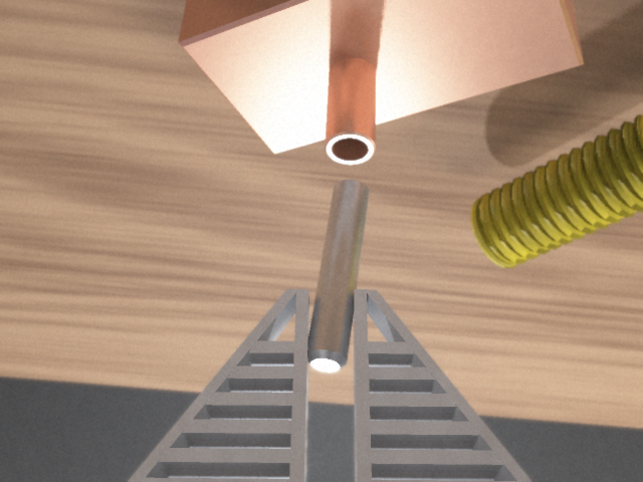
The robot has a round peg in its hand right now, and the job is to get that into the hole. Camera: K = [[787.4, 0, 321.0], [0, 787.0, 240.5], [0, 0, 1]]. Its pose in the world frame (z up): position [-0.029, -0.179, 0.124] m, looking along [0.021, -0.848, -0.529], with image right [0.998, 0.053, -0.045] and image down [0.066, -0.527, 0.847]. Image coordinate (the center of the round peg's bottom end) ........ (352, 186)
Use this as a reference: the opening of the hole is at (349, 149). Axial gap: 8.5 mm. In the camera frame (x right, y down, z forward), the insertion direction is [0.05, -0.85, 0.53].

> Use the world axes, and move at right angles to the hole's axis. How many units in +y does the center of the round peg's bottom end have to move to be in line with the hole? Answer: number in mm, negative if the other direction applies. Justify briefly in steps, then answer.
Move right ≈ -0.6 mm, along [1.00, 0.06, 0.00]
Move away from the camera ≈ 0.5 mm, along [0.06, -1.00, 0.00]
y: -0.6 × 0.06 + 0.5 × -1.0 = -0.5 mm
Final answer: -0.5

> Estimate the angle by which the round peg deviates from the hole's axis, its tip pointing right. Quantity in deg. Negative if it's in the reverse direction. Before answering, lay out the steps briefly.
Tip at (352, 186)
30 mm back along its center line: (328, 342)
If it were straight, that would be at (347, 347)
The difference has a component of 18.4 px left
At about 6.64 px/mm, that's 18.4 / 6.64 = 2.8 mm
Its tail end leans asin(2.8 / 30) = 5° that way, so its tip points right
Final answer: +5

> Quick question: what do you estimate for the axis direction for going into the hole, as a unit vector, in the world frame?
[0.00, 0.00, -1.00]

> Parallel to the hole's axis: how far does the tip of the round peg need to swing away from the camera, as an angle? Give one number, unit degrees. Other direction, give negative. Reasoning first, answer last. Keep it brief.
If it were straight, the round peg would be seen about 54° from end-on
It's seen about 52° from end-on
Its tail end leans 54 - 52 = 2° towards the camera, so its tip points away from the camera
Final answer: -2

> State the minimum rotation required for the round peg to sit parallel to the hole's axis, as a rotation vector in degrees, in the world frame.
[2, 5, 0]

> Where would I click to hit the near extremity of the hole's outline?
(350, 137)

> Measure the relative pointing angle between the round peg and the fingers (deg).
8°

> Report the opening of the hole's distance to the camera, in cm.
14.1 cm

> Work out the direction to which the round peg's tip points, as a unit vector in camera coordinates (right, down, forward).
[0.14, -0.82, 0.56]

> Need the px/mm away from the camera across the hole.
3.5

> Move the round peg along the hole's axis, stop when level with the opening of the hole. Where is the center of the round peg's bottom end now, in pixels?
(353, 148)
